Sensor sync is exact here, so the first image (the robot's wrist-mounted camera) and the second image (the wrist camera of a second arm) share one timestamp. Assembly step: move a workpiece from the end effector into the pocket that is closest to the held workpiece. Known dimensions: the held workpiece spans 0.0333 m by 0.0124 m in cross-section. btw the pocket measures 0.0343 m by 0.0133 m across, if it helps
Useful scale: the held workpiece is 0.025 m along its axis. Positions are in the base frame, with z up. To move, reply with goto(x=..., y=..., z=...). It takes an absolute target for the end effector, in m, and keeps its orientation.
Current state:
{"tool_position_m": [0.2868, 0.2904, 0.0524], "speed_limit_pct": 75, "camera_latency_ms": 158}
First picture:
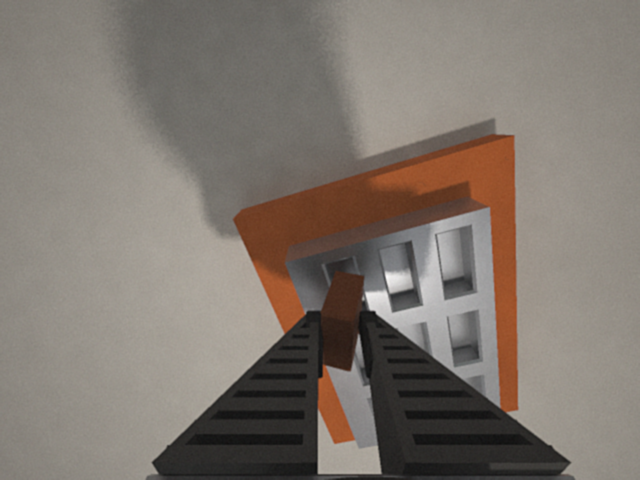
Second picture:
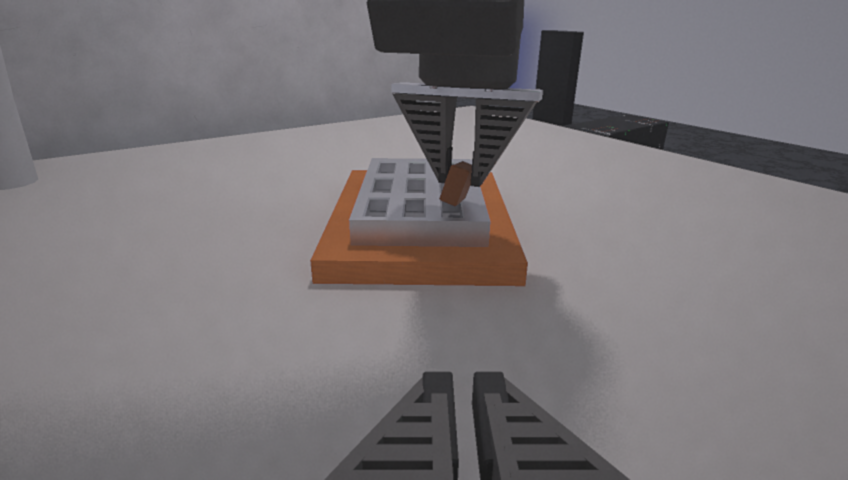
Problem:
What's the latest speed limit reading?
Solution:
75%
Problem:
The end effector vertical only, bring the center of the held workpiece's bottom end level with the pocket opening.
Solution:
goto(x=0.2868, y=0.2904, z=0.0467)
